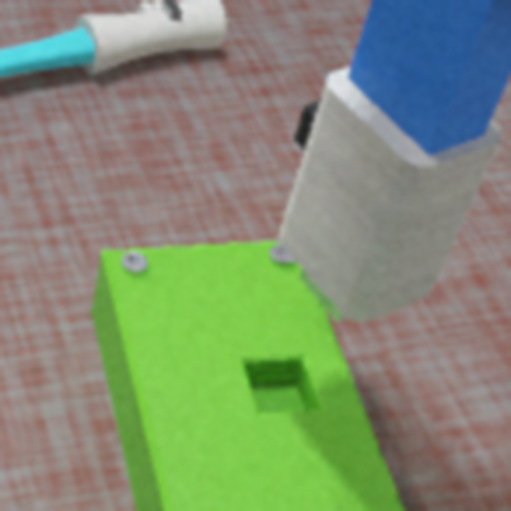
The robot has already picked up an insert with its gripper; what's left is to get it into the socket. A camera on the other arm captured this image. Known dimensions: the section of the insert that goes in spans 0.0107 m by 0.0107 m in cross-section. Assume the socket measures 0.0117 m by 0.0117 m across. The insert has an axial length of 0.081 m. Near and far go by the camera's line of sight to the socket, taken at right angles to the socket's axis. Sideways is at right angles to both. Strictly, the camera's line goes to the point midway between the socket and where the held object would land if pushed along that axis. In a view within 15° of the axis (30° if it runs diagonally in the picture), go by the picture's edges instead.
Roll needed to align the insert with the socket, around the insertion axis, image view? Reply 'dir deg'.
cw 20.3

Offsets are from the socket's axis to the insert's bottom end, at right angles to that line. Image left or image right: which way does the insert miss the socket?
Image right
